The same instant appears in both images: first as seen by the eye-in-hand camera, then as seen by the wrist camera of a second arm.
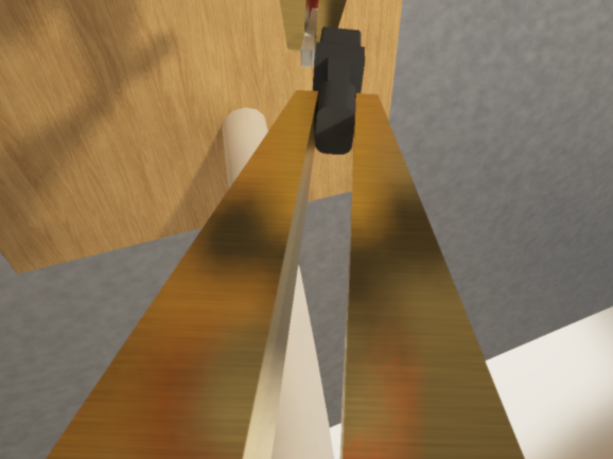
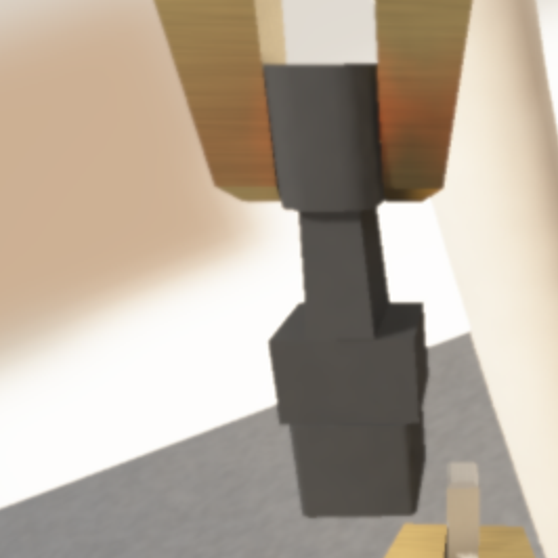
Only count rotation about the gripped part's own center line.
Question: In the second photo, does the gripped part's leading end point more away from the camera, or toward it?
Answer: Away
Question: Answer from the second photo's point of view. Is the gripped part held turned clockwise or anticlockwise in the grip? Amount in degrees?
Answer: Clockwise, 3°
